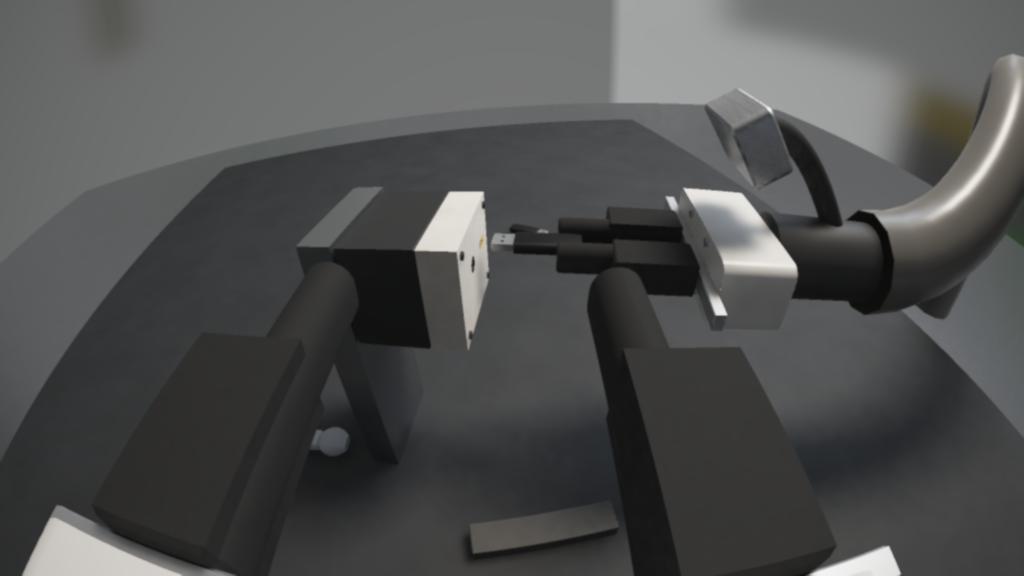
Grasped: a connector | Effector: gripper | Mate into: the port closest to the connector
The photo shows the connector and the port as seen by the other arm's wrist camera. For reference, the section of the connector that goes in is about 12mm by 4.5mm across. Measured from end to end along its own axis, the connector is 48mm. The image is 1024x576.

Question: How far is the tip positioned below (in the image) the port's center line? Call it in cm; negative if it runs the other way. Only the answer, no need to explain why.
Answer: 0.0

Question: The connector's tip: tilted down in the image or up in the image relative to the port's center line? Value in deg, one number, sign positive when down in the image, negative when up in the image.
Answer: 0

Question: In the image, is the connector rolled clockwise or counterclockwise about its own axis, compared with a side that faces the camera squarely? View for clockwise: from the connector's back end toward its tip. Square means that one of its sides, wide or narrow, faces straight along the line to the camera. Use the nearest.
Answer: Counterclockwise

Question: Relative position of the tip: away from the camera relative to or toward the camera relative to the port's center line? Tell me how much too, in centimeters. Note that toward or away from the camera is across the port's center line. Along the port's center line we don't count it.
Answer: Can't tell exactly from this view: probably between 0.4 cm toward and 0.9 cm away. A closer look or another angle would help.
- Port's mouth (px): (481, 241)
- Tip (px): (492, 242)
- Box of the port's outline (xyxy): [478, 232, 483, 251]
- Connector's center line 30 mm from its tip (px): (547, 243)
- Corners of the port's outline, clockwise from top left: (482, 232), (483, 240), (479, 251), (478, 243)
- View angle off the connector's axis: 81°
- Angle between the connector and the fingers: 0°
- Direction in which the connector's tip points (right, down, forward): [-0.99, -0.04, 0.11]
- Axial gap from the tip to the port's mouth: 0.6 cm
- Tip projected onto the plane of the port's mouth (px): (481, 241)
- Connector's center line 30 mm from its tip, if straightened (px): (547, 243)
